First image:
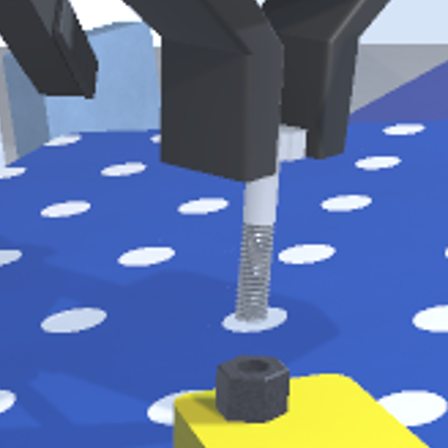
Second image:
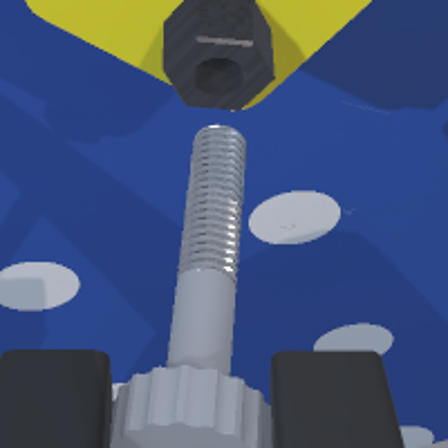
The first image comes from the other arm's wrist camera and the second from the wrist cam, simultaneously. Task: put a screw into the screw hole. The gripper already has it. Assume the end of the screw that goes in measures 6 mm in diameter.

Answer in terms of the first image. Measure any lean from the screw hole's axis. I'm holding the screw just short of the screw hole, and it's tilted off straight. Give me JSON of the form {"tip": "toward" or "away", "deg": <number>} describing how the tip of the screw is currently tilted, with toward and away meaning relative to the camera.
{"tip": "toward", "deg": 4.0}

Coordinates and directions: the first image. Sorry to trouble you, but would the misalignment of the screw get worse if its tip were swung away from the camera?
No

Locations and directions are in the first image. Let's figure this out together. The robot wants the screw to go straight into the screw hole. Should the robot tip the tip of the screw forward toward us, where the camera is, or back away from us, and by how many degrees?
Back away from us, 4.0 degrees.

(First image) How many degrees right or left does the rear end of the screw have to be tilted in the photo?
3.7° left.

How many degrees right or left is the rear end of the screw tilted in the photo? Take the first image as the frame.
3.7° right.
